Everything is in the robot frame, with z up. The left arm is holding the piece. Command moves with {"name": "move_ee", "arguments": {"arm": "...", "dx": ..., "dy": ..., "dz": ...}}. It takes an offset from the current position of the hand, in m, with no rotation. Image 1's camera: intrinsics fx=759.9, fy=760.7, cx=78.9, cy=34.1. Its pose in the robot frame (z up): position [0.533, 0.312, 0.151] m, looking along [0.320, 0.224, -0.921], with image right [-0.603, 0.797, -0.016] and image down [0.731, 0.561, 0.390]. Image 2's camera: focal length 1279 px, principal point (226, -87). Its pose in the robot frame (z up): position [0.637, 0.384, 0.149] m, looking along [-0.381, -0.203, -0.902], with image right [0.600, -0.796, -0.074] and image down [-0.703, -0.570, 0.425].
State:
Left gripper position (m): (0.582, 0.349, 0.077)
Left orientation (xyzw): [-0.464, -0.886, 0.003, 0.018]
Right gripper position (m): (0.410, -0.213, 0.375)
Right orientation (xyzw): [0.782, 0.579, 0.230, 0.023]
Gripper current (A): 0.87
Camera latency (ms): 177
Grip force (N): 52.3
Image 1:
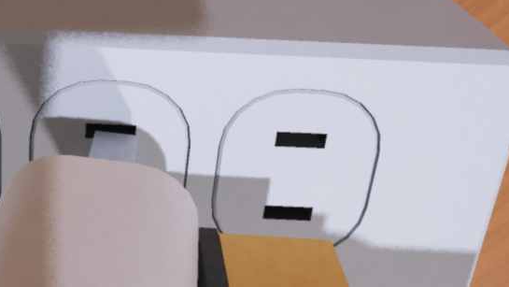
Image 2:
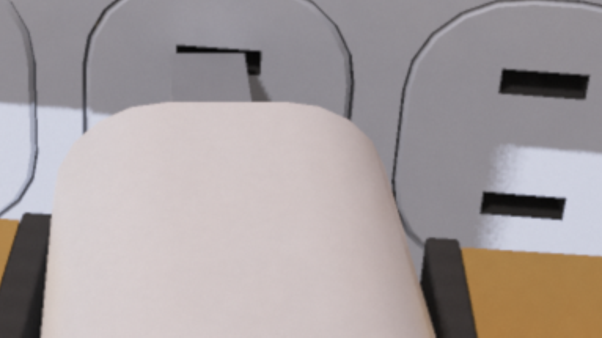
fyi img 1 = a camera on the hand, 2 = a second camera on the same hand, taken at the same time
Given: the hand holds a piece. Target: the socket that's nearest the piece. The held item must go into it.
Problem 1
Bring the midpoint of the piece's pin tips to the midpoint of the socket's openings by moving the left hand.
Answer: {"name": "move_ee", "arguments": {"arm": "left", "dx": 0.000, "dy": -0.001, "dz": -0.001}}
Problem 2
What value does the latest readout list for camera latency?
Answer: 177 ms
